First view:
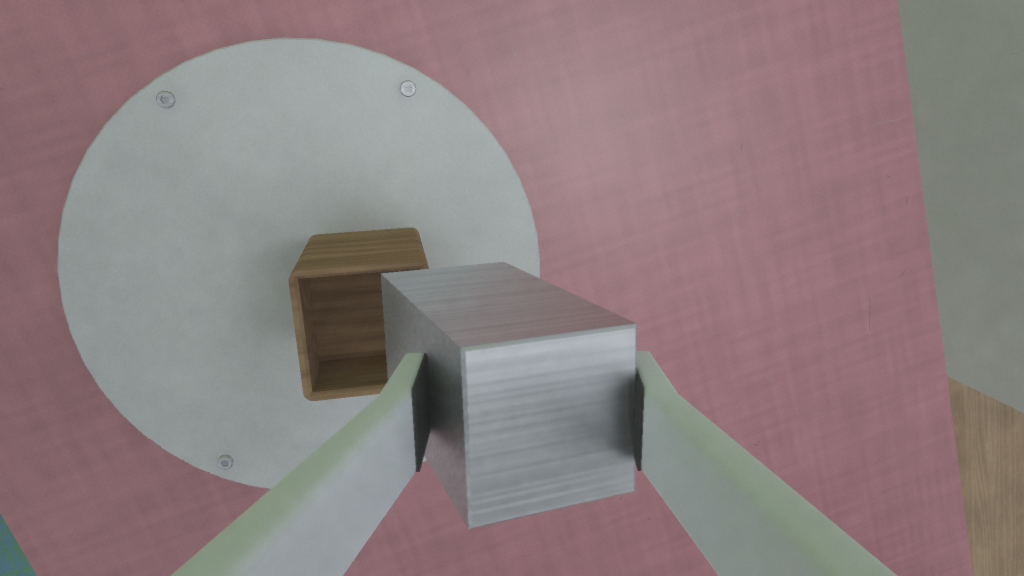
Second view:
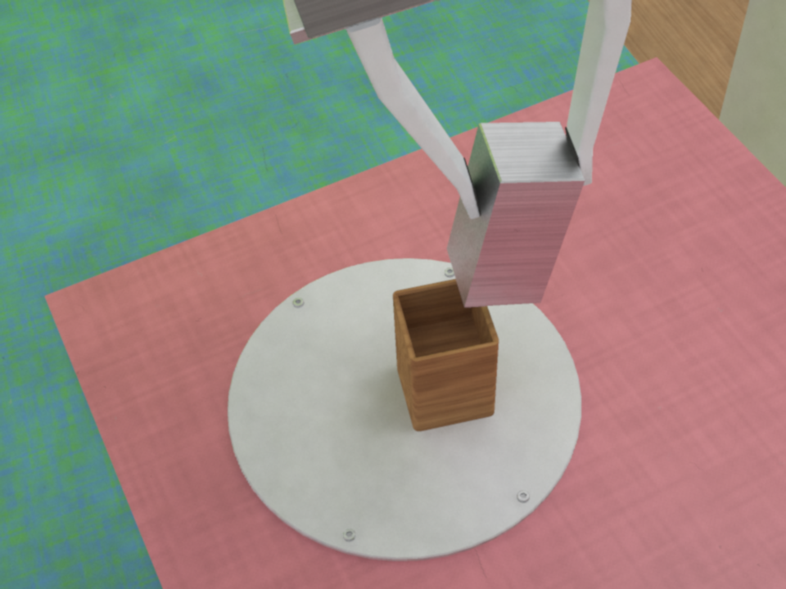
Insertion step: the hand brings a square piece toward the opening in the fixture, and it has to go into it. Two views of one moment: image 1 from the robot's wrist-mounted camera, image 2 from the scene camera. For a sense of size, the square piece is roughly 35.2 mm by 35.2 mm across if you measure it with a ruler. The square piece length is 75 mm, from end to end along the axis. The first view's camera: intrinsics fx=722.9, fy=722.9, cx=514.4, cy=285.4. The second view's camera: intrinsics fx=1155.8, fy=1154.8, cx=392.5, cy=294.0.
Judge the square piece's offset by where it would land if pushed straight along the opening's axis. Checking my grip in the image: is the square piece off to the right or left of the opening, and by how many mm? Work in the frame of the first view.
Right, 23.2 mm
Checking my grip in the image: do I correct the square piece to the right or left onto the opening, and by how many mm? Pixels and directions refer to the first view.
Left, 23.2 mm
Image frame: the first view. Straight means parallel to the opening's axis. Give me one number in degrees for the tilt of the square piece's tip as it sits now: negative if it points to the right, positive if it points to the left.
+11°
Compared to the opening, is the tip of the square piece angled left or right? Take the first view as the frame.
Left.
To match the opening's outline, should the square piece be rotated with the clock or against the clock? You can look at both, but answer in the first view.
against
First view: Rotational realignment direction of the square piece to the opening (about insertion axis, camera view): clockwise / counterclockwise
counterclockwise
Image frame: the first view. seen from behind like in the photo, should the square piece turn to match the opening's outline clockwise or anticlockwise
anticlockwise
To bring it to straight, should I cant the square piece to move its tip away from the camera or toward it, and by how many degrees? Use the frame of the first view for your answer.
Tip toward the camera, 2°
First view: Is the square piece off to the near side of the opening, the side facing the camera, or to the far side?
near
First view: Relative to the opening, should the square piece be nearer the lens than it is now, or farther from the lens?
Farther
